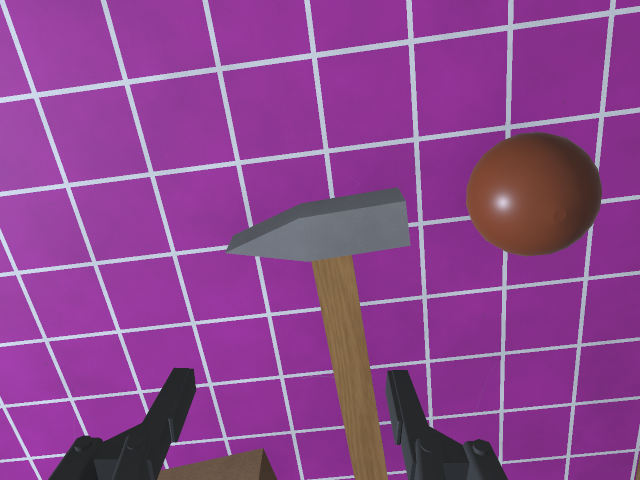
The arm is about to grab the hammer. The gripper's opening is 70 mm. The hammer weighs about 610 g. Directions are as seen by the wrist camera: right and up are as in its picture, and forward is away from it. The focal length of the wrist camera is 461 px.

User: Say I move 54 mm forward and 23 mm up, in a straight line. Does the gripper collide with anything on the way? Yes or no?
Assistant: No

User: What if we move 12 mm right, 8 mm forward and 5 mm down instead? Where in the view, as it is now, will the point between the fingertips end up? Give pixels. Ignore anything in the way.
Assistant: [324, 385]

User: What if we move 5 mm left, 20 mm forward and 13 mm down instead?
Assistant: [281, 397]

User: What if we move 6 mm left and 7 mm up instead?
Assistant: [274, 360]

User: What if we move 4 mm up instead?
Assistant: [290, 368]
